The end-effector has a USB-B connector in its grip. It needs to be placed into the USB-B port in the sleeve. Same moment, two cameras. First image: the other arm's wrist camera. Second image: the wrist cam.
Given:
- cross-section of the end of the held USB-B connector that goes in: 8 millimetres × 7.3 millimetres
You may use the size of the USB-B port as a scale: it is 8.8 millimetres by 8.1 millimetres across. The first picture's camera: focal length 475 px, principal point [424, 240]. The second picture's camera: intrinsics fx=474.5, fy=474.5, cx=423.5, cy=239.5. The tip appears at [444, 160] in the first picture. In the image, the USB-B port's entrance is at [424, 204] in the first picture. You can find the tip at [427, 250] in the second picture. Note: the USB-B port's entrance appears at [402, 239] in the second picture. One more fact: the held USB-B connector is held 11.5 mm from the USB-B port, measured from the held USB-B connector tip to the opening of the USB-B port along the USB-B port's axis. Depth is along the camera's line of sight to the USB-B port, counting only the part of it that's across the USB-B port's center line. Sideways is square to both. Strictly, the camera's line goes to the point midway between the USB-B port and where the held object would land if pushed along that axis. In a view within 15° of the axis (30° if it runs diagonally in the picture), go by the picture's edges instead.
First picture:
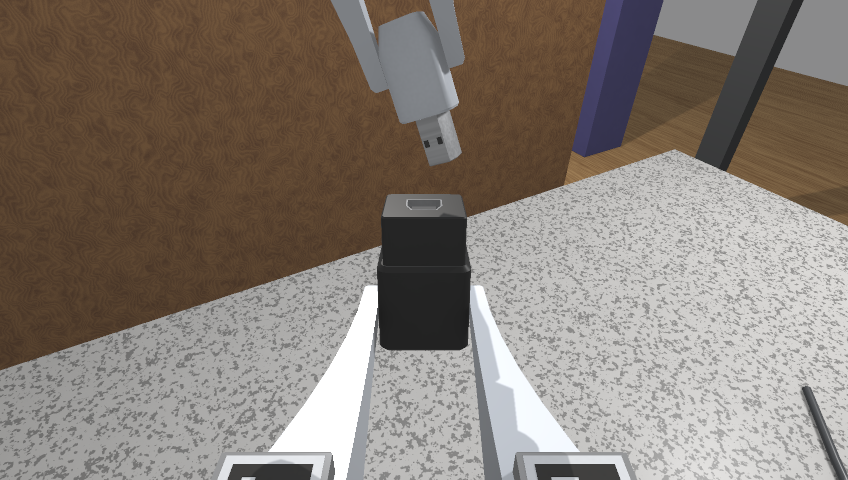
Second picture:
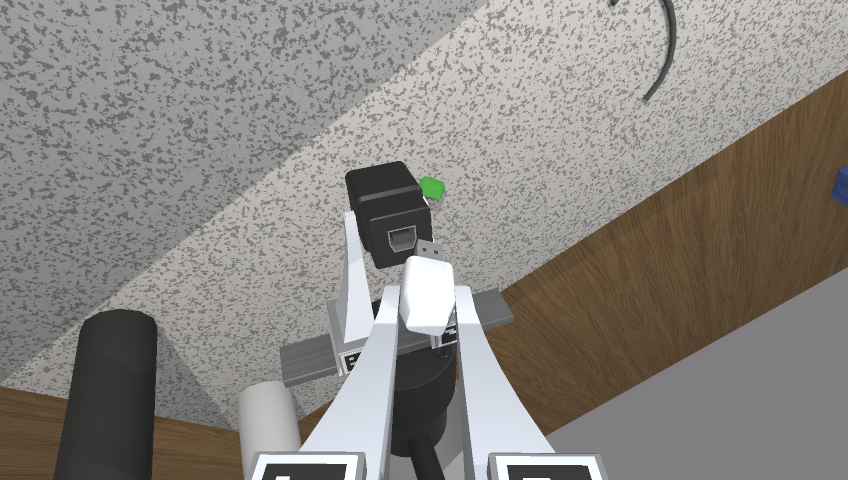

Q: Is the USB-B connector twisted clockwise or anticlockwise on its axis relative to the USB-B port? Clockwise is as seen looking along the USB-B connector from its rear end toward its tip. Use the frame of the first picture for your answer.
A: Clockwise
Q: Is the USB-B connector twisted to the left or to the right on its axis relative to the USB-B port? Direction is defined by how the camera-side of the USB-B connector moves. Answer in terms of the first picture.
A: Left
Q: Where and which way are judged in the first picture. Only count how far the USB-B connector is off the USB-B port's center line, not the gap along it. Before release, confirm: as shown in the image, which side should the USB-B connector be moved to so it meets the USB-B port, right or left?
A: Left
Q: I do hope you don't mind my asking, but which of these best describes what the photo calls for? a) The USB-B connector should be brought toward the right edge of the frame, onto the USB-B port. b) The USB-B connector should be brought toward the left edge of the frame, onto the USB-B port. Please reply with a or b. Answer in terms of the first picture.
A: b
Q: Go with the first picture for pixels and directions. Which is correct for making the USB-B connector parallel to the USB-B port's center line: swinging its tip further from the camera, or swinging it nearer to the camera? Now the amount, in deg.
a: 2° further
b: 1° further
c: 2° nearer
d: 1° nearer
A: a
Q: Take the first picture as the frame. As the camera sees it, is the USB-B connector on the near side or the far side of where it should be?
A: the far side
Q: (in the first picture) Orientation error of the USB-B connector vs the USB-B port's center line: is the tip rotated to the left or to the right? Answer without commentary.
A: Right
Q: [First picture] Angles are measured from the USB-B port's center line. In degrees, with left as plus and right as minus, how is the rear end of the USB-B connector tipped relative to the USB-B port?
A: +18°
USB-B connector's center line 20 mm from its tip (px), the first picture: [420, 82]
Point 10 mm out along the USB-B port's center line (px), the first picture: [424, 167]
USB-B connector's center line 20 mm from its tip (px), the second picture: [427, 288]
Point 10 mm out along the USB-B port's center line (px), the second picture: [411, 255]
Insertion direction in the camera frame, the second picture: [-0.30, -0.51, 0.81]
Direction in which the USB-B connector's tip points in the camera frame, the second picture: [0.01, -0.52, 0.86]
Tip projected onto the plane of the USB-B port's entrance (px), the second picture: [417, 232]
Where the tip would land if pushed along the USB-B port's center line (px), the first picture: [443, 203]
